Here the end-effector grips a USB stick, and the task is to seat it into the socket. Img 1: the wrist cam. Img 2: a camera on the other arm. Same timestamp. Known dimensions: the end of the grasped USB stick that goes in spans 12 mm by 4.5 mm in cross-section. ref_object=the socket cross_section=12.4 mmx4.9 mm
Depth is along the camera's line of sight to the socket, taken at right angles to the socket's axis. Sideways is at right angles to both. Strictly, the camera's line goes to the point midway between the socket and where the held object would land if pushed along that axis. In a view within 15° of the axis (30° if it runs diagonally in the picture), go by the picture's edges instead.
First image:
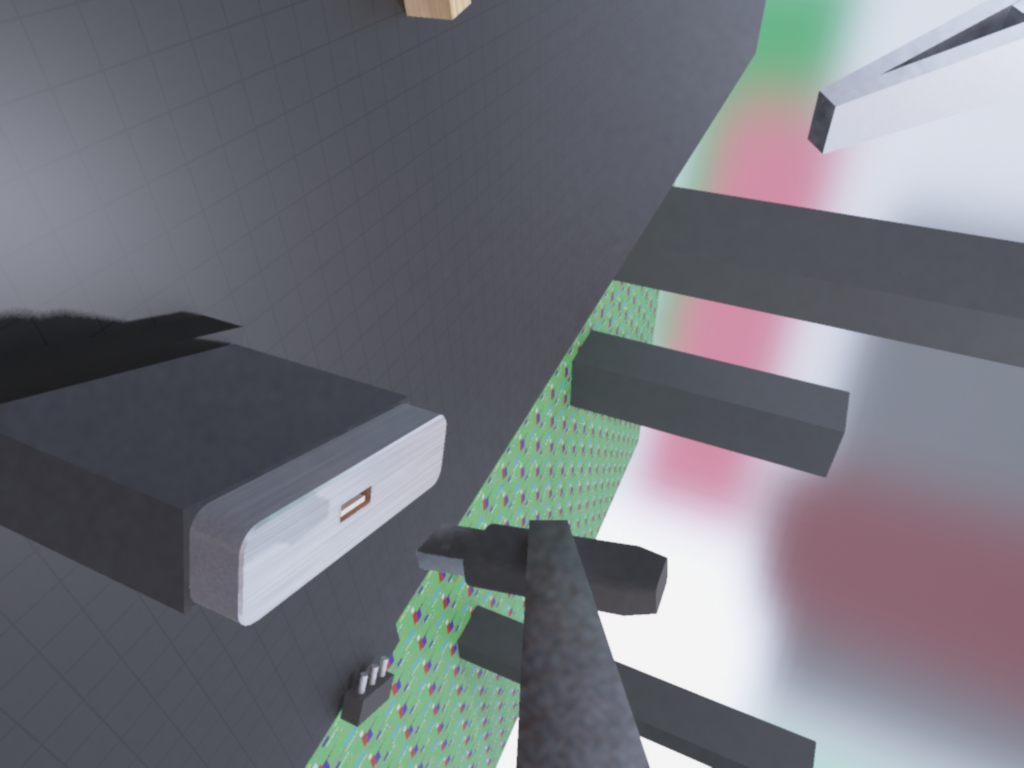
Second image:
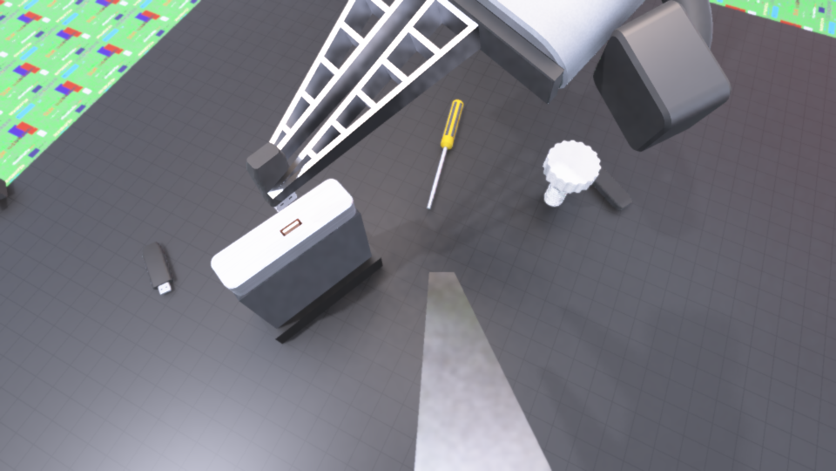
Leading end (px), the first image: [430, 544]
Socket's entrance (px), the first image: [356, 503]
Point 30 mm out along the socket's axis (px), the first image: [467, 545]
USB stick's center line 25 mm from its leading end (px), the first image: [534, 562]
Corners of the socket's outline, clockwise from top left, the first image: [340, 505], [371, 484], [370, 502], [339, 523]
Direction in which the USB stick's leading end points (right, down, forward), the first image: [-0.92, -0.06, 0.39]
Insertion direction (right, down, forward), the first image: [-0.91, -0.25, 0.33]
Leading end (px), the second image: [285, 201]
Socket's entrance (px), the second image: [291, 227]
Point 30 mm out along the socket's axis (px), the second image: [274, 200]
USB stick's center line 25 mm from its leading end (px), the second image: [275, 182]
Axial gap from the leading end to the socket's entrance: 22.8 mm
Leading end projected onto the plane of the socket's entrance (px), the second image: [297, 222]
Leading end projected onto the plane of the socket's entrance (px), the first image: [345, 512]
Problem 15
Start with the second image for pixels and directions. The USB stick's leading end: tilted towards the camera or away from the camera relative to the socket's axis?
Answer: Away
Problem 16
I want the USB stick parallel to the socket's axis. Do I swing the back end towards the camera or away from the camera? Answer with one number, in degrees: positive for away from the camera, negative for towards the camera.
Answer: +12
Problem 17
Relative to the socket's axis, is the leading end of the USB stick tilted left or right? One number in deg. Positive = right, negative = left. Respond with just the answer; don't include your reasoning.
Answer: -1
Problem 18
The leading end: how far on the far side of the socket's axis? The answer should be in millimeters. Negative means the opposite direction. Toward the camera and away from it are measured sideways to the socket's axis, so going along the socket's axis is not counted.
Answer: +0.9
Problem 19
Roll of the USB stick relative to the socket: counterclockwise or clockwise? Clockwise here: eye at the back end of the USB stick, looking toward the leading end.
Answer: Counterclockwise
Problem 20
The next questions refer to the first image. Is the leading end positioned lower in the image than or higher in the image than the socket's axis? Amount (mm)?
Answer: 2.7 mm lower
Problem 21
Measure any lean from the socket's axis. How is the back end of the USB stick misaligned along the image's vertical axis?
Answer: Tilted up
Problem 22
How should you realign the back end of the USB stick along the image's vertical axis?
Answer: Tilt it down
